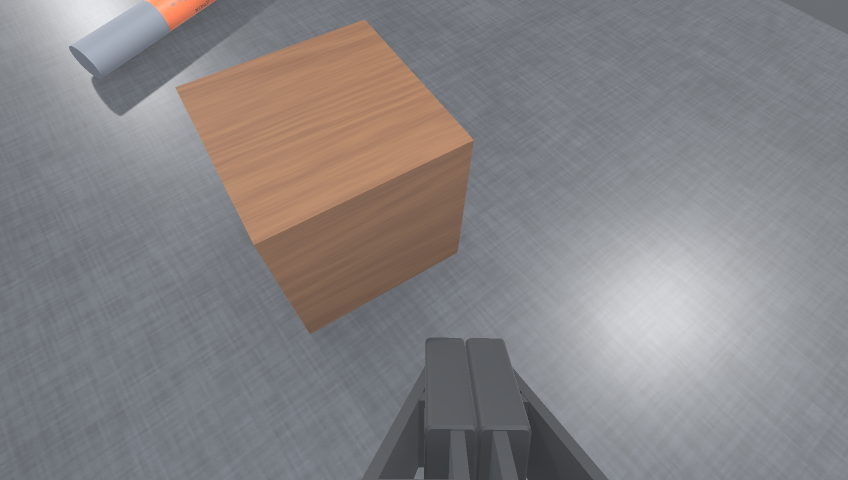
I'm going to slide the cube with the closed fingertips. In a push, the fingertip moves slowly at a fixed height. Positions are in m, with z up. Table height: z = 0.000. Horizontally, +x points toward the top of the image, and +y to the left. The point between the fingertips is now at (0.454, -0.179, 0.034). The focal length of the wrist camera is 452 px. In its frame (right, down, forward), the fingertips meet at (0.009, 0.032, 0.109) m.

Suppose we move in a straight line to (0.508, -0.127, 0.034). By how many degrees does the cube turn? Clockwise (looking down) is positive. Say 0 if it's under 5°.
40
